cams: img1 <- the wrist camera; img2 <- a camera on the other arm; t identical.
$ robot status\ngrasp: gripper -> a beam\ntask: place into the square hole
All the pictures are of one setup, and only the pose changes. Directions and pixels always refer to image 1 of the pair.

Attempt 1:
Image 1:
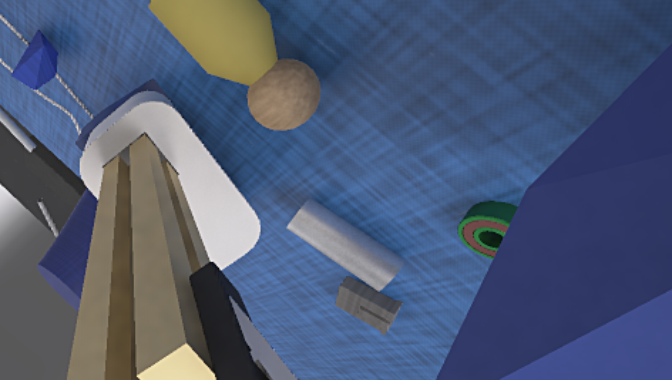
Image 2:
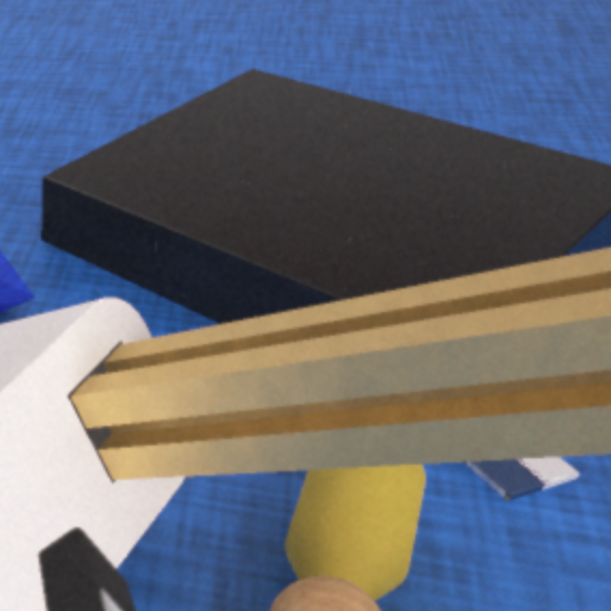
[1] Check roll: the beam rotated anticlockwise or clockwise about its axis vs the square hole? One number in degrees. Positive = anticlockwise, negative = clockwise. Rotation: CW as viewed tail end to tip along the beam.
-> 0
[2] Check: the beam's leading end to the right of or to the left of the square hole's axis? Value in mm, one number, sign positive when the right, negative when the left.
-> 0
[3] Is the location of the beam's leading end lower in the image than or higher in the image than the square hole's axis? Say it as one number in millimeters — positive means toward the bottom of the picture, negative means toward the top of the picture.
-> 0
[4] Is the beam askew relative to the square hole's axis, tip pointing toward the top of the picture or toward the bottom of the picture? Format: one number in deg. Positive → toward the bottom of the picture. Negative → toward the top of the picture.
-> 0
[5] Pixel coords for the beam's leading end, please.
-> (140, 170)
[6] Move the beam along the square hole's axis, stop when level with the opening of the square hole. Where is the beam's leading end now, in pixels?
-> (140, 170)

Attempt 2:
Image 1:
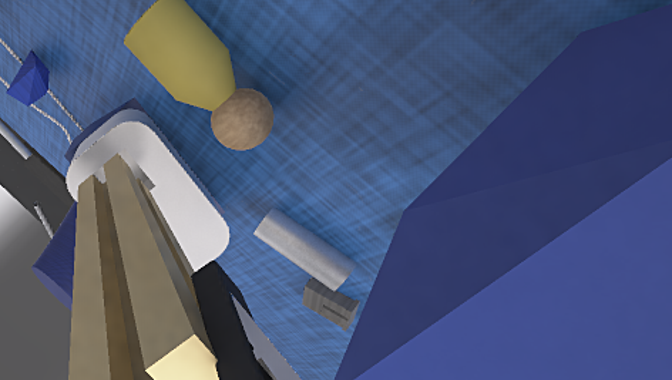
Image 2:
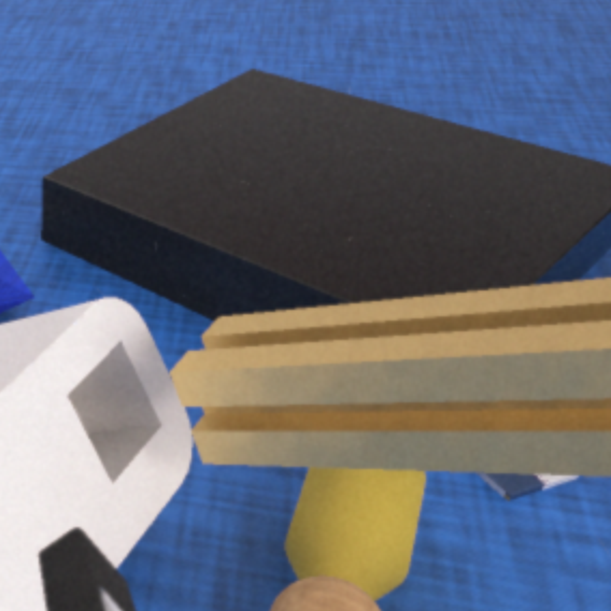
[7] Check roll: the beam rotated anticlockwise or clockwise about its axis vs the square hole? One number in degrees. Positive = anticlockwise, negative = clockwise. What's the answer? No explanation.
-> 0
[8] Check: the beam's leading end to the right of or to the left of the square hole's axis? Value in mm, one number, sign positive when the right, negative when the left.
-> -2
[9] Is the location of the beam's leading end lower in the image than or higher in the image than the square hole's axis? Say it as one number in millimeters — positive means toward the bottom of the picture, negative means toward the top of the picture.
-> -3
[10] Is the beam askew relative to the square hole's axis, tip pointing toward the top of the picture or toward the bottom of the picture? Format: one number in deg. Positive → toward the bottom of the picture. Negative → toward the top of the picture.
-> 3
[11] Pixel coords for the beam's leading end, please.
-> (114, 188)
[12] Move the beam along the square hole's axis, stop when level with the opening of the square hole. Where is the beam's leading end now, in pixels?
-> (115, 175)

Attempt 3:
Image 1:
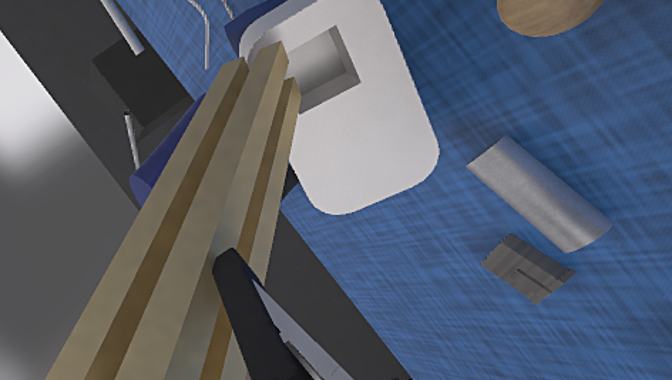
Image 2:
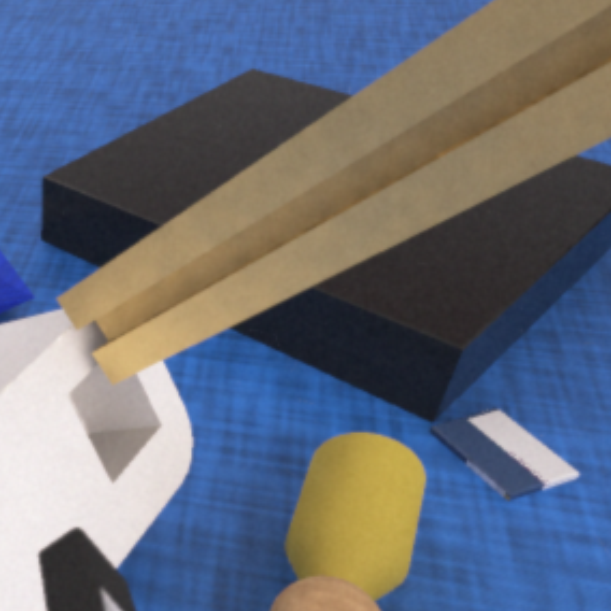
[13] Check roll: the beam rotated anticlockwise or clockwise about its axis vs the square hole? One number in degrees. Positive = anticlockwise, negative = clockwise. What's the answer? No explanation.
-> -6
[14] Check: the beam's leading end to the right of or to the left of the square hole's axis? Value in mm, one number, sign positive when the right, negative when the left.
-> -18
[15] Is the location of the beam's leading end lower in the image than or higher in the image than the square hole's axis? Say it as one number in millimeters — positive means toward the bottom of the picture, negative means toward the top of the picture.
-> 3
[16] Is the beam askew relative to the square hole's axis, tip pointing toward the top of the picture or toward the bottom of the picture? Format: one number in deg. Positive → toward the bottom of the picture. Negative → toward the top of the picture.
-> -10
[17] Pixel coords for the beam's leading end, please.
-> (261, 80)
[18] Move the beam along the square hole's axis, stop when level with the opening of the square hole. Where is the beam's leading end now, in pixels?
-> (260, 78)

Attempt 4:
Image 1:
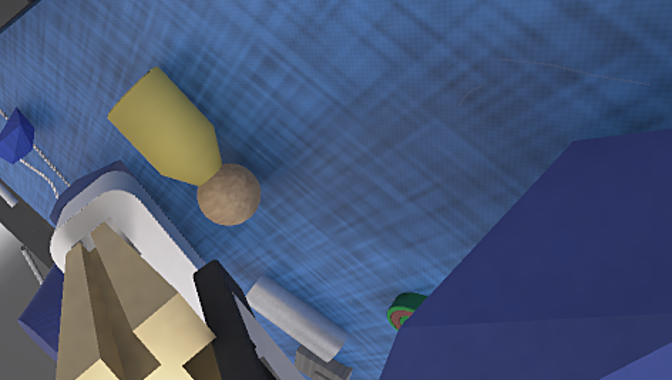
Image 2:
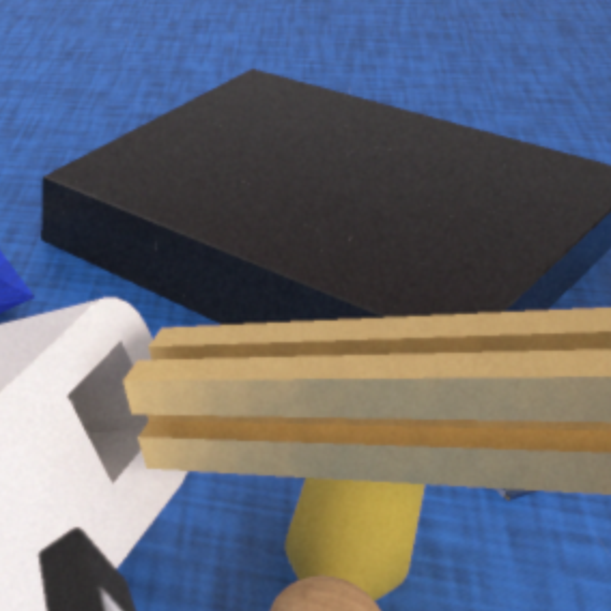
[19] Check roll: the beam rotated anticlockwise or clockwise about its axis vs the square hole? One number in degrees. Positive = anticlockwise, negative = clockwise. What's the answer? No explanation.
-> 0
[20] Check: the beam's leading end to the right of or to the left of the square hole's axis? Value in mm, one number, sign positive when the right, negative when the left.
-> -2
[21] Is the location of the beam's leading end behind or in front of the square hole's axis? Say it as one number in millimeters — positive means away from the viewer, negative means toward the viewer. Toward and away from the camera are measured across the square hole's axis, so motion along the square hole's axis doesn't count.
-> -1
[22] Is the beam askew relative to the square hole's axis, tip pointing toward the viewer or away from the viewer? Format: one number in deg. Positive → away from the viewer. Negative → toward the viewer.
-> 13
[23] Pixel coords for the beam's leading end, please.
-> (101, 256)
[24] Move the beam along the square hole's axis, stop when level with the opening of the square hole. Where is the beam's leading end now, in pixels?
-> (101, 249)

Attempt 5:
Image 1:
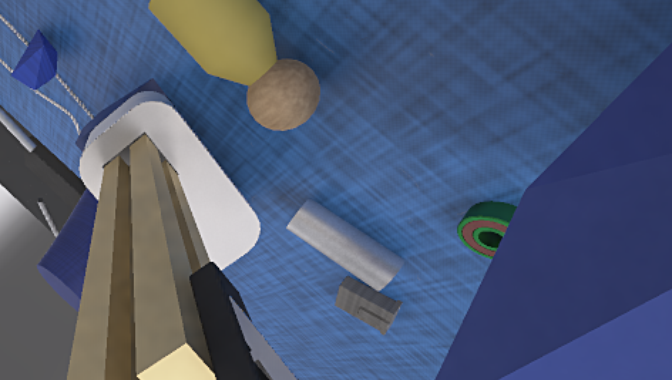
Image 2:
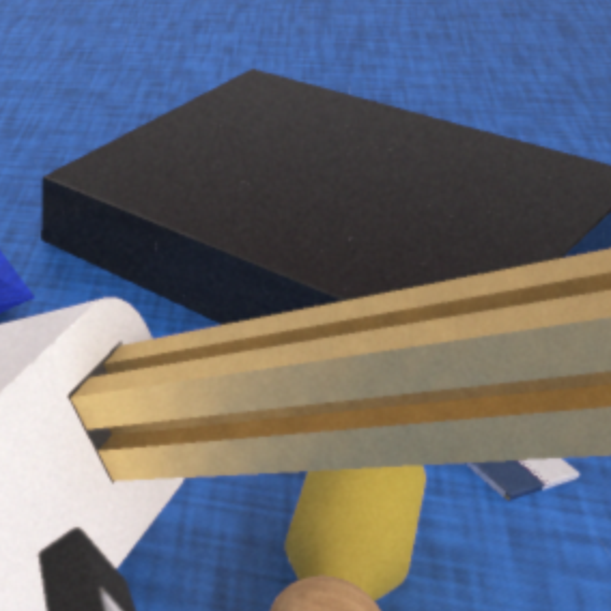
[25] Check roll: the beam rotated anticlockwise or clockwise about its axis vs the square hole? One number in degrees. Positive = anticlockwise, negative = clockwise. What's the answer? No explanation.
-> 0
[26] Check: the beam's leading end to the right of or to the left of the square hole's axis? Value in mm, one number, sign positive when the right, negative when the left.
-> 0
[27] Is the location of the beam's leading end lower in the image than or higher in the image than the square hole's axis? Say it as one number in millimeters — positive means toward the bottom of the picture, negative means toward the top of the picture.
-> 0
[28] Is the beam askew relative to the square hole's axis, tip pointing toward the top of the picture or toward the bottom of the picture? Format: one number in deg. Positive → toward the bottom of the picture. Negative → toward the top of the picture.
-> 0
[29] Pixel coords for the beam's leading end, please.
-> (140, 170)
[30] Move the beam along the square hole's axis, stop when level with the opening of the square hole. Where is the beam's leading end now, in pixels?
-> (140, 170)
